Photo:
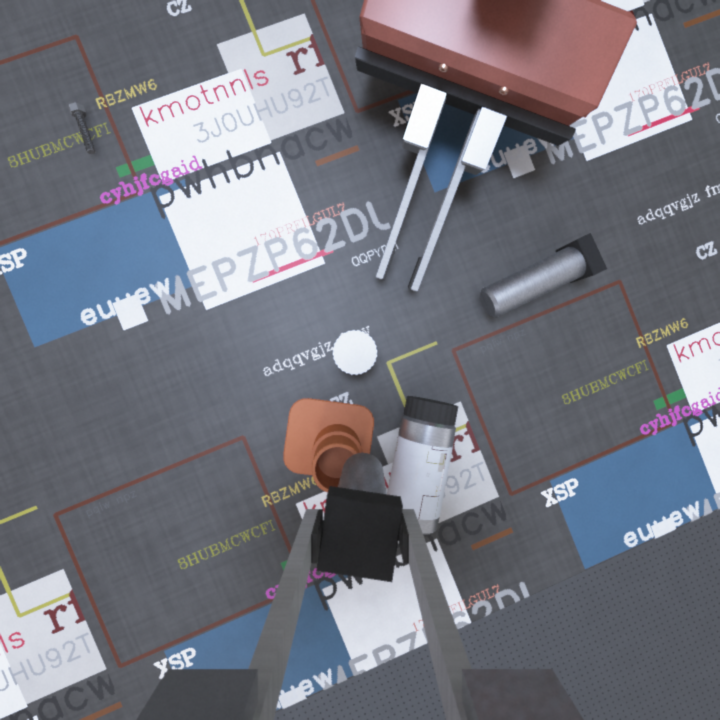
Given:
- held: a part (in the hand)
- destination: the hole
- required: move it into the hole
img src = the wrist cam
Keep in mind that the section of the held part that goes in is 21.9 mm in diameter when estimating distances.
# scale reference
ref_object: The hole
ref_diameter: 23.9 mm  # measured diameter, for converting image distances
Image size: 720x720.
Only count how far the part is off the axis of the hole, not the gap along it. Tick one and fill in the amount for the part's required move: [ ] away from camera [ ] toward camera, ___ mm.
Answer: Toward camera, 2 mm
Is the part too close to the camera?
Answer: No.
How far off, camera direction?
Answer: 2 mm too far from the camera.
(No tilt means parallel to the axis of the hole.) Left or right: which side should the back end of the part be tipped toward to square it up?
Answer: Right
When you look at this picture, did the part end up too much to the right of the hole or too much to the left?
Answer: right
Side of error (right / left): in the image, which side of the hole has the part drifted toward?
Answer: Right
